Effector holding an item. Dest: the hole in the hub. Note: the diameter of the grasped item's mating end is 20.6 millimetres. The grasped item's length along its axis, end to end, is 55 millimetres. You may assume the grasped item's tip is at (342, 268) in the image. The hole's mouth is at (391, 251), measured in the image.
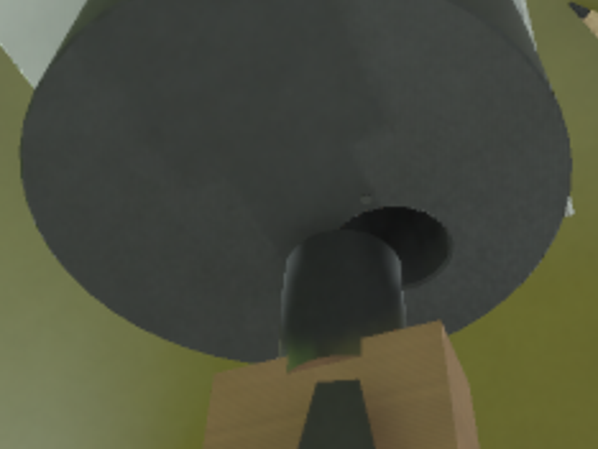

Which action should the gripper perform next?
Shift the item 8.8 mm right and 1.2 mm to the near side. Then slide it straight in.

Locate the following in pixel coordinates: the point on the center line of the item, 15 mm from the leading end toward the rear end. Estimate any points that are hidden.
(343, 338)

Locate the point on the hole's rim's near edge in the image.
(391, 209)

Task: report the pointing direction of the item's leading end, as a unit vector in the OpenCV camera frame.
[-0.03, -0.61, 0.79]

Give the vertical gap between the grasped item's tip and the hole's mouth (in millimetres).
2.4 mm

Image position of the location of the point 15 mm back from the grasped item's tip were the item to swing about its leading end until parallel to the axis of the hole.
(343, 338)

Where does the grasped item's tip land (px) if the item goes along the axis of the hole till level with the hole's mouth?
(342, 258)
